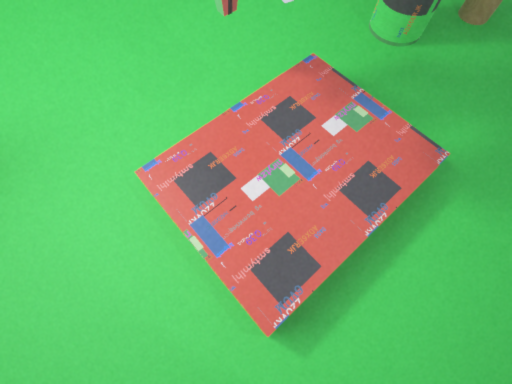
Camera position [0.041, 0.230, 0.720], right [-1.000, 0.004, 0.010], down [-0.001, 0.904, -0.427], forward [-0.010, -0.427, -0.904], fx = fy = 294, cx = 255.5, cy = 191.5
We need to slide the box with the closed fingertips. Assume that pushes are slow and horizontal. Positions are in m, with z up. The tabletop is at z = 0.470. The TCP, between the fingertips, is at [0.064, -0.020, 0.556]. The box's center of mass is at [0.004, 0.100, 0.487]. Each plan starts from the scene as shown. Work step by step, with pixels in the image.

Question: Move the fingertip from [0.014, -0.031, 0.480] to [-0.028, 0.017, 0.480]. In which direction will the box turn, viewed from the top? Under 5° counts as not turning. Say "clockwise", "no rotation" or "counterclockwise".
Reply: Center of mass: [293, 172]
Path: [277, 72] to [319, 106]
Looking along the push, its line passes 0.079 m left of the center of mass.
Pushing on the left turns it clockwise.
Answer: clockwise

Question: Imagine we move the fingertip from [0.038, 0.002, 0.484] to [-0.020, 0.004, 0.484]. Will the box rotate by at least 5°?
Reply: Center of mass: [293, 172]
Path: [255, 92] to [310, 94]
Looking along the push, its line passes 0.096 m left of the center of mass.
Pushing on the left turns it clockwise.
Answer: Yes

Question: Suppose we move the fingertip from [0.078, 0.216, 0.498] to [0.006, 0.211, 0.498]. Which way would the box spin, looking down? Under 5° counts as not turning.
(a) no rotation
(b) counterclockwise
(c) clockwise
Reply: Center of mass: [293, 172]
Path: [200, 309] to [301, 301]
Looking along the push, its line passes 0.111 m right of the center of mass.
Pushing on the right turns it counterclockwise.
Answer: b

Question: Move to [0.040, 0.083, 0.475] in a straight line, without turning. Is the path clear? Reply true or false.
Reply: Path of the gripper's tip: [227, 11] to [254, 162]
Height above the table: 0.086 m to 0.005 m
After 0.087 m, a finger hits the box at [244, 109].
Answer: false

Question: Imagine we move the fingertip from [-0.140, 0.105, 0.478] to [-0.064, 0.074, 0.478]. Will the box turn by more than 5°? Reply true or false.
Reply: Center of mass: [293, 172]
Path: [447, 181] to [361, 153]
Looking along the push, its line passes 0.050 m right of the center of mass.
Pushing on the right turns it counterclockwise.
Answer: true

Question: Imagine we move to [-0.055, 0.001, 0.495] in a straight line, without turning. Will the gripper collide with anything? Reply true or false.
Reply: Path of the gripper's tip: [227, 11] to [346, 85]
Height above the table: 0.086 m to 0.025 m
After 0.116 m, a finger hits the box at [330, 72].
Answer: true

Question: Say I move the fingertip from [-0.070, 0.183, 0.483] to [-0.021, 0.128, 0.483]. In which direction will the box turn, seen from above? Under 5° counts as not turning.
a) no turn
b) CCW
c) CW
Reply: Center of mass: [293, 172]
Path: [391, 265] to [323, 201]
Looking along the push, its line passes 0.001 m right of the center of mass.
That leaves almost no lever to turn it.
Answer: a
